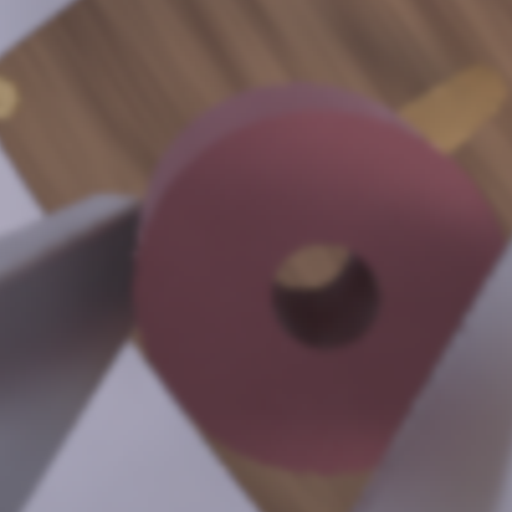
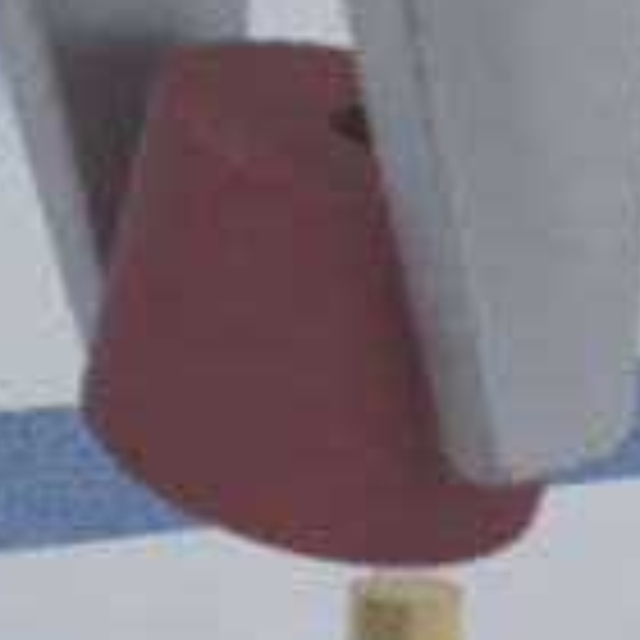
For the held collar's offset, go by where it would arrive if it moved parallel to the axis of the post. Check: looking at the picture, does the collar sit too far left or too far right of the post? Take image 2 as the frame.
Too far left
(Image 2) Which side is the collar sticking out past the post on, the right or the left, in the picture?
left
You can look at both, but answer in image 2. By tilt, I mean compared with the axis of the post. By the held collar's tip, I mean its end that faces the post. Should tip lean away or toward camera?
toward
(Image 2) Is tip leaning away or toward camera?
away
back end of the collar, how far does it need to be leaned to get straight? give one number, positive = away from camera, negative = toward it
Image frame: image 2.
+16°
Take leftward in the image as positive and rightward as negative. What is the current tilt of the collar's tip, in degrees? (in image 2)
13°
